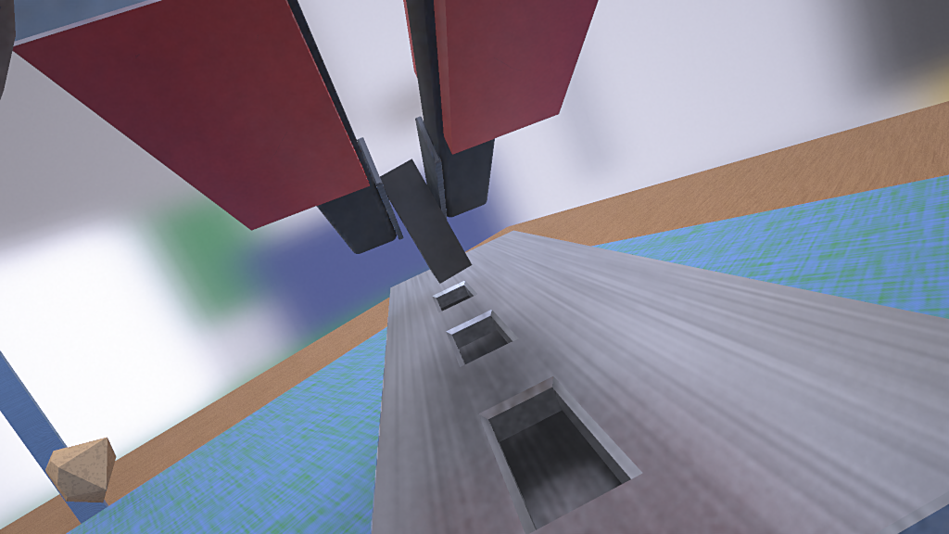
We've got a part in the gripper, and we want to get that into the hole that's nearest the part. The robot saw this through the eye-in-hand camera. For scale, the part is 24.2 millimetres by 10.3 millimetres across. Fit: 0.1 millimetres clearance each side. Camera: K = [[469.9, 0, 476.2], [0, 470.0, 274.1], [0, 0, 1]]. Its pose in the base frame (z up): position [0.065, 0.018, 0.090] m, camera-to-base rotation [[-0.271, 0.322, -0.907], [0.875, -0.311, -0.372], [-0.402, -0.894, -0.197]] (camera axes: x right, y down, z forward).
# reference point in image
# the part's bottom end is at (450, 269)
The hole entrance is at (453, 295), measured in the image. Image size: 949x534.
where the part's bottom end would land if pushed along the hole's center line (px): (463, 296)
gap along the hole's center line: 9.2 mm
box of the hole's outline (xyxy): [434, 282, 474, 310]

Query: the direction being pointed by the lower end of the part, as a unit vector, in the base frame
[-0.04, 0.08, -1.00]

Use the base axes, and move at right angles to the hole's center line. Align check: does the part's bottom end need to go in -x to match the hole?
yes
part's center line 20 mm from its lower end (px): (416, 210)

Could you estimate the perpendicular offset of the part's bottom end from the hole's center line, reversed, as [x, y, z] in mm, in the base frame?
[-5.4, -5.5, 0.0]

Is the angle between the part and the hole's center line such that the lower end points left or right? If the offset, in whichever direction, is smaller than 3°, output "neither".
right

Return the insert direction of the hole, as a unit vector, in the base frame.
[0.00, 0.00, -1.00]
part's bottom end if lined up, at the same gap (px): (441, 269)
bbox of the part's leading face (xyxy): [432, 256, 472, 284]
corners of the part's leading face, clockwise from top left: (432, 272), (459, 256), (472, 264), (439, 284)

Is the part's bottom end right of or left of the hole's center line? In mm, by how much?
2.7 mm right

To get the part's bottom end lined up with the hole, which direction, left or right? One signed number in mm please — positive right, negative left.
-2.7

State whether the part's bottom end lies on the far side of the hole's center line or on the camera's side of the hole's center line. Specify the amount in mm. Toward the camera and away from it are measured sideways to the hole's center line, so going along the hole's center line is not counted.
7.2 mm to the camera's side
